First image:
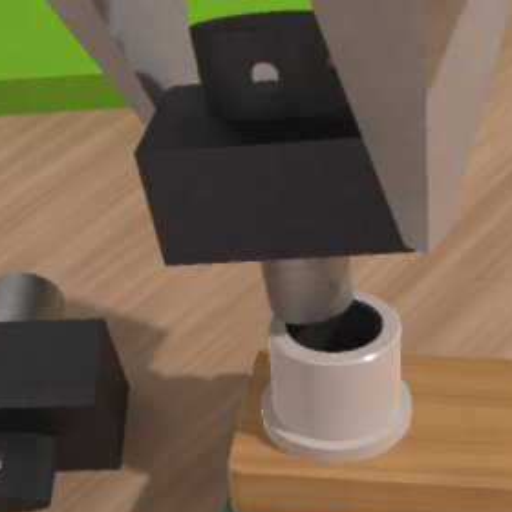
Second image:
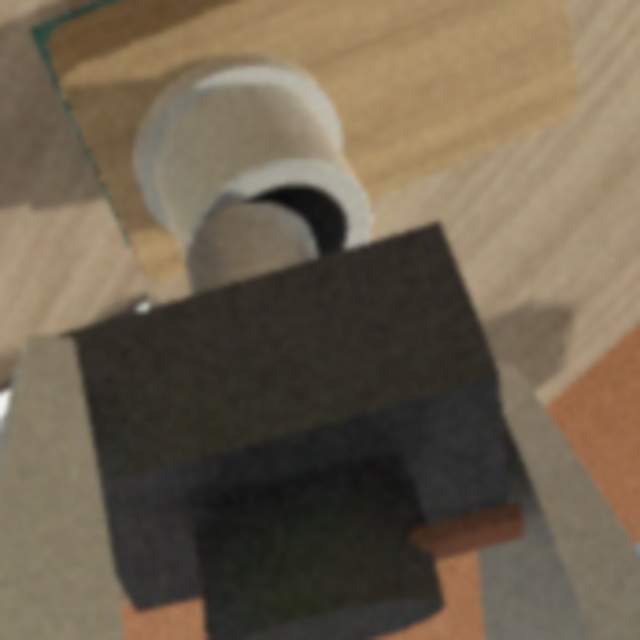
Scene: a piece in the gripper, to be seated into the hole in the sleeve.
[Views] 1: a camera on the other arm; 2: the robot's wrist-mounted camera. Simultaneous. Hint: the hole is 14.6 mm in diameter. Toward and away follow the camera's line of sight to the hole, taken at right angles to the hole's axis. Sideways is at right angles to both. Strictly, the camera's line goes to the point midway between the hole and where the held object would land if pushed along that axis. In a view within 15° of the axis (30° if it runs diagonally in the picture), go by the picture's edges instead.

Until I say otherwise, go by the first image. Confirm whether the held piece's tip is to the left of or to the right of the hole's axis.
left
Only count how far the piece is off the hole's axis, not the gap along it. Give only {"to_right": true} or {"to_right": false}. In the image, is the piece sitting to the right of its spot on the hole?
{"to_right": false}
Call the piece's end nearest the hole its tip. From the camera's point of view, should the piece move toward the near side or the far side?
Toward the near side.
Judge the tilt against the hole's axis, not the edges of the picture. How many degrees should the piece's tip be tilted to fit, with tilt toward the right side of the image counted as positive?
-7°
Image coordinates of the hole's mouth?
[334, 324]
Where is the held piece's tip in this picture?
[312, 300]
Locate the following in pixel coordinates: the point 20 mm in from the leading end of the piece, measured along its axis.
[292, 190]
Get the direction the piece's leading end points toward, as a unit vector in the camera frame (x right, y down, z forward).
[0.12, 0.75, 0.65]
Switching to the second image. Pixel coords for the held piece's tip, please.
[248, 251]
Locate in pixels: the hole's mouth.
[281, 243]
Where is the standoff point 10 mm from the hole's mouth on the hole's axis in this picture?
[309, 303]
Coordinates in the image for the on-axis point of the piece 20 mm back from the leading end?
[282, 395]
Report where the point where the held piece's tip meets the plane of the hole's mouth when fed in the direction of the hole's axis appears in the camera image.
[242, 237]
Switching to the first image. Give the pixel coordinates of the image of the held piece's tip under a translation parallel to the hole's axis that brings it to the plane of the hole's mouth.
[312, 313]
